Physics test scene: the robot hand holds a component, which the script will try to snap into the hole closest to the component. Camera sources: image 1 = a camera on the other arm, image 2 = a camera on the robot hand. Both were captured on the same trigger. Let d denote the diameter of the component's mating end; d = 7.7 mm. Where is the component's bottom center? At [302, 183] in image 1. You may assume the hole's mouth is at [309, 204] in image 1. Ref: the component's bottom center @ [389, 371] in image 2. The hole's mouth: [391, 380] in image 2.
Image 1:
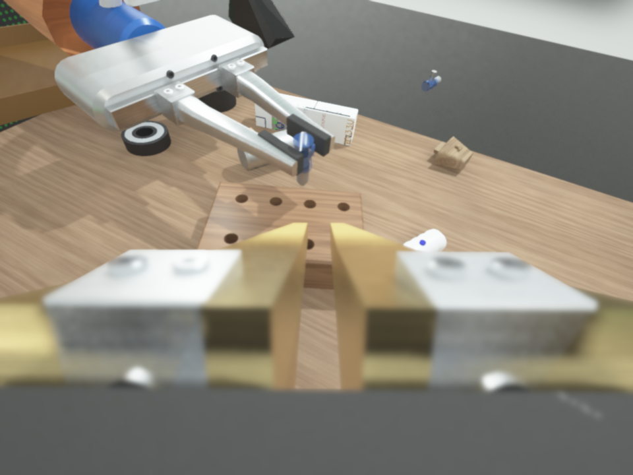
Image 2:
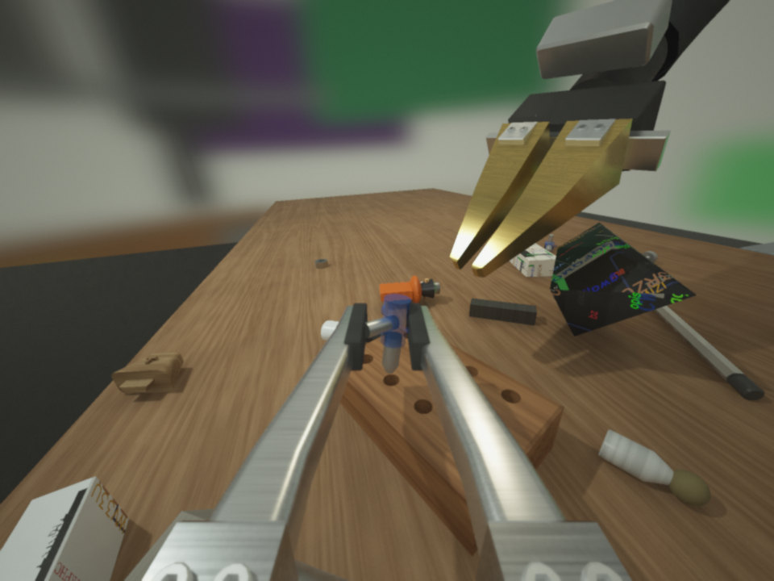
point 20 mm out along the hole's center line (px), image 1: [312, 180]
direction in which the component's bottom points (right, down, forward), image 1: [-0.05, 0.51, 0.86]
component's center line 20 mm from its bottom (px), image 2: [393, 332]
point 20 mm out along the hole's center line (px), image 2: [389, 347]
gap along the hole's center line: 12 mm
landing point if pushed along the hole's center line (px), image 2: [390, 391]
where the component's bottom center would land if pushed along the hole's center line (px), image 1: [301, 198]
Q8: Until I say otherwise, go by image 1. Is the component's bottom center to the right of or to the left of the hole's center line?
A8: left
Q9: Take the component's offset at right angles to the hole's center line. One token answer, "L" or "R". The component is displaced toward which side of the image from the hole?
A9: L
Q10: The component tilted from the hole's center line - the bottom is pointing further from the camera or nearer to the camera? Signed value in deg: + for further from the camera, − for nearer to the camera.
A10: 10
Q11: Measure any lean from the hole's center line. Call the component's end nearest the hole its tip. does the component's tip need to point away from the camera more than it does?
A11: no
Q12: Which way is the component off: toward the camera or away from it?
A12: Away from the camera, 5 mm.
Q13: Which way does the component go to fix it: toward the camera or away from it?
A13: Toward the camera, 5 mm.
